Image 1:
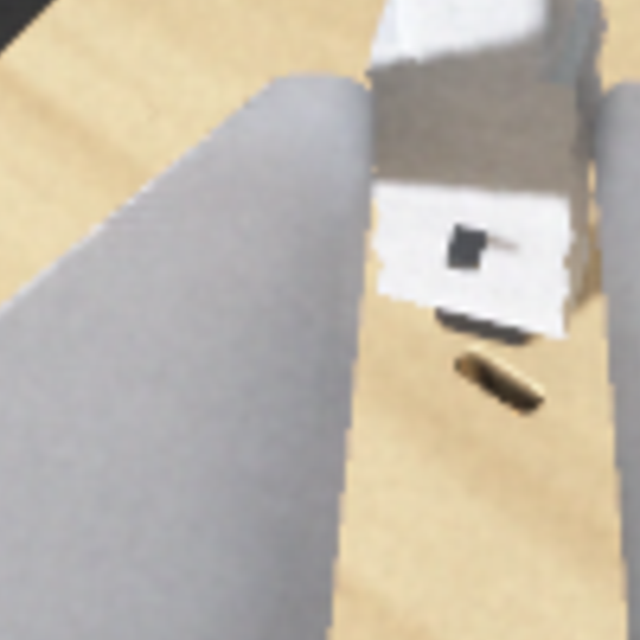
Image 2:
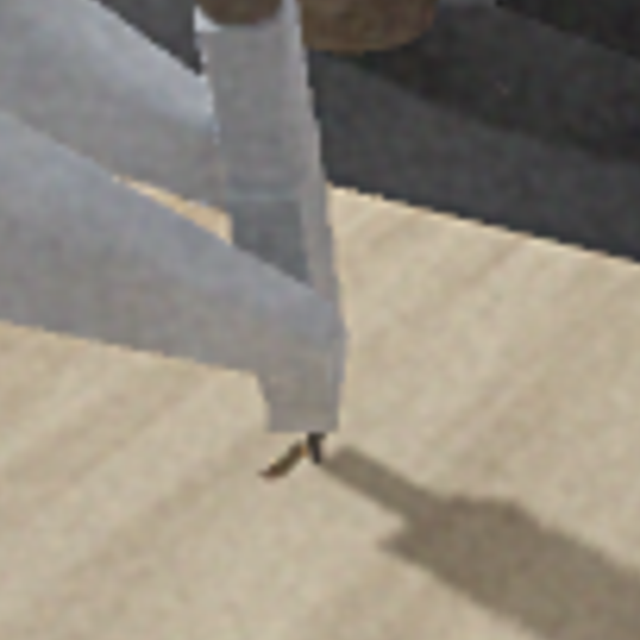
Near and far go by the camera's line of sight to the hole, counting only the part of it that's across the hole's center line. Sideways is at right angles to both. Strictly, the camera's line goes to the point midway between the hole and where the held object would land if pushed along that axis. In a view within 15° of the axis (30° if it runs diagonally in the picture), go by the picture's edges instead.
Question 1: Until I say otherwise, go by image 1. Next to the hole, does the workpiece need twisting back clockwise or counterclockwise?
clockwise

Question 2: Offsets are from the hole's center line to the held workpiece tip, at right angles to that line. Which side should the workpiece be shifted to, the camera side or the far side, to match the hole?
The camera side, 2 mm.

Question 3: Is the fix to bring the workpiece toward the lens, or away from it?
Toward the lens, 2 mm.

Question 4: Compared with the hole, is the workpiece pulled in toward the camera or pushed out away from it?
Pushed out

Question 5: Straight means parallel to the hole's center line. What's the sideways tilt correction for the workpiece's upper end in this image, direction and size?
Left, 13°

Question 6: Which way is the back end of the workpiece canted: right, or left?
It's canted right.

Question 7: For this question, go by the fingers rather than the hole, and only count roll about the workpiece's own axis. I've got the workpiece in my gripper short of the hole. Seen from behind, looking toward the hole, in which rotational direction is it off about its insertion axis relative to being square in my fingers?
Clockwise

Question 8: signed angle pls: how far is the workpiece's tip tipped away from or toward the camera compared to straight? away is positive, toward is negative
+12°

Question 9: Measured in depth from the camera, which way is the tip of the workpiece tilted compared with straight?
Away from the camera

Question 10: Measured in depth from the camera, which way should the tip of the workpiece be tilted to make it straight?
Toward the camera
